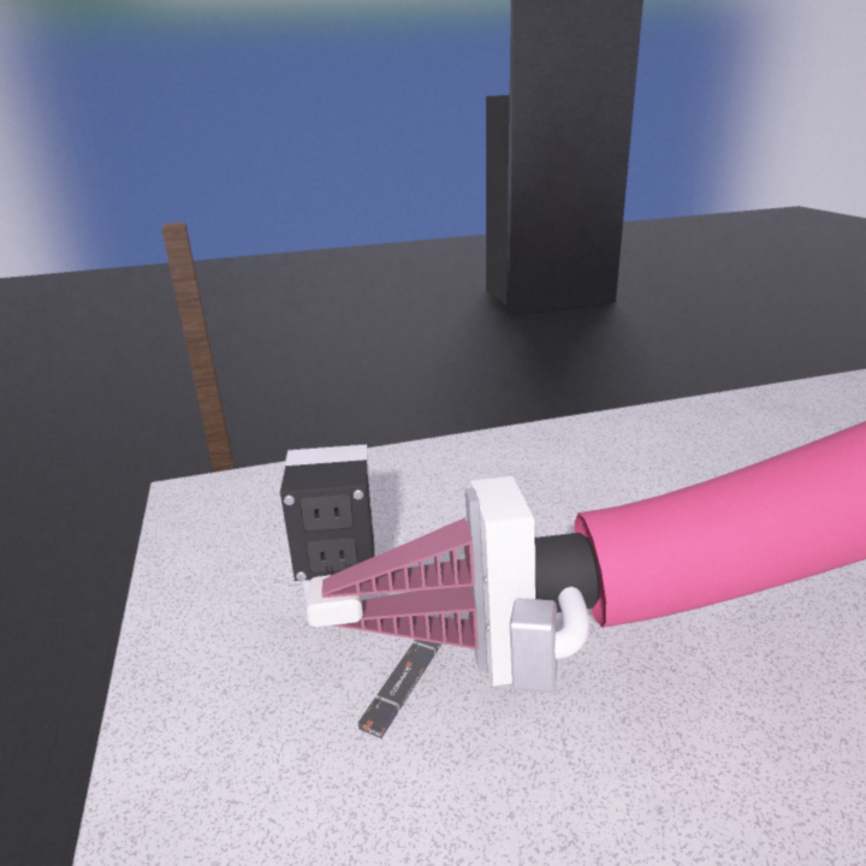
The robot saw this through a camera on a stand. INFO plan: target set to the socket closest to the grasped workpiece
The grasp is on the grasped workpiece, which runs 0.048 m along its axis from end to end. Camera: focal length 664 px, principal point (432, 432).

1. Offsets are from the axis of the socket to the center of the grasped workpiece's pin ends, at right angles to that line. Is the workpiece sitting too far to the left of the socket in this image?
No
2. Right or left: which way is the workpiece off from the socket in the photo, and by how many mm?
Right, 3 mm
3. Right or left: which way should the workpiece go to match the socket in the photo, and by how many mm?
Left, 3 mm
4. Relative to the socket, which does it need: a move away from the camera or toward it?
toward
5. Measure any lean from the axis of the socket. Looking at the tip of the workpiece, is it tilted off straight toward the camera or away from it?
Away
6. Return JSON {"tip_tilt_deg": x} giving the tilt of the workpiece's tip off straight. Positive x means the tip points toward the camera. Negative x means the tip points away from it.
{"tip_tilt_deg": -5}
